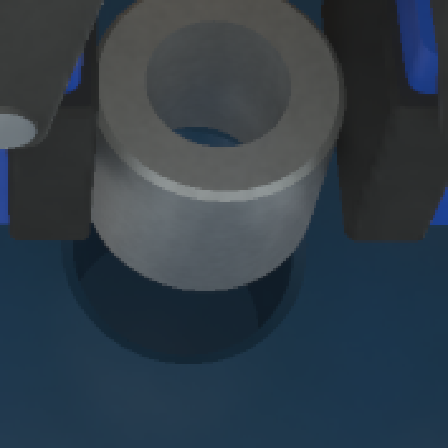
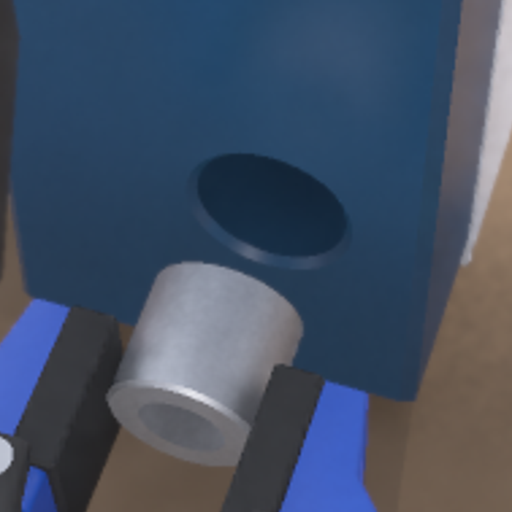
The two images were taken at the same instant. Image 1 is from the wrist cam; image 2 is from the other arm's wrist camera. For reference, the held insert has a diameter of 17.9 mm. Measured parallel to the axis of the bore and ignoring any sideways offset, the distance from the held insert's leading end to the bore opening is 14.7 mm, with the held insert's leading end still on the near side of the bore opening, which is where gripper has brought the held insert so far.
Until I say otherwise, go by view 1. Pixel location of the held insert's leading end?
(198, 183)
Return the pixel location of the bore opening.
(183, 243)
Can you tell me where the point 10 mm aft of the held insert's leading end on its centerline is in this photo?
(210, 122)
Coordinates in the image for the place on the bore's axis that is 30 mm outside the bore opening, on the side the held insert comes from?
(218, 104)
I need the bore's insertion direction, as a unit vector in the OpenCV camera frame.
[0.01, 0.43, 0.90]
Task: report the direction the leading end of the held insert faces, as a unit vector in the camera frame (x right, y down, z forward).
[0.00, 0.52, 0.85]
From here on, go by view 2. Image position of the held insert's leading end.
(228, 307)
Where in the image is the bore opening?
(268, 212)
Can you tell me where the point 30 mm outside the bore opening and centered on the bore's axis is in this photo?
(182, 417)
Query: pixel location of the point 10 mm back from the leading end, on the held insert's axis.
(199, 382)
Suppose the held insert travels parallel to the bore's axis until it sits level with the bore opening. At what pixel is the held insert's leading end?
(268, 212)
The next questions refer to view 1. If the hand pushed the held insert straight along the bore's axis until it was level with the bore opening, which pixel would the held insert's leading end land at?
(183, 244)
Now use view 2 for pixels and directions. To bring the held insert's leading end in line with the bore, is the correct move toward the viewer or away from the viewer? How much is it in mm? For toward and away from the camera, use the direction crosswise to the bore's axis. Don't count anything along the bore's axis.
away, 0.1 mm
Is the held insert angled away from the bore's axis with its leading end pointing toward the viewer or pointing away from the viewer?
toward
